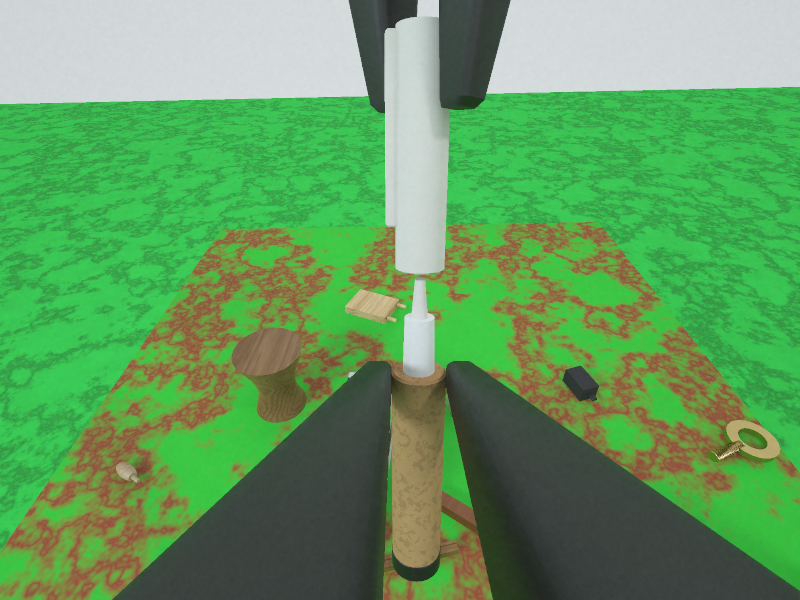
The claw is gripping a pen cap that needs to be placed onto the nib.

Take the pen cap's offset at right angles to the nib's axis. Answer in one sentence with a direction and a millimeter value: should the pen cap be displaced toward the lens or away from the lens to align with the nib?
It should be displaced 3.5 mm toward the lens.
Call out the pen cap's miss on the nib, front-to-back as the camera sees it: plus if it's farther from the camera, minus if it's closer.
+3.5 mm
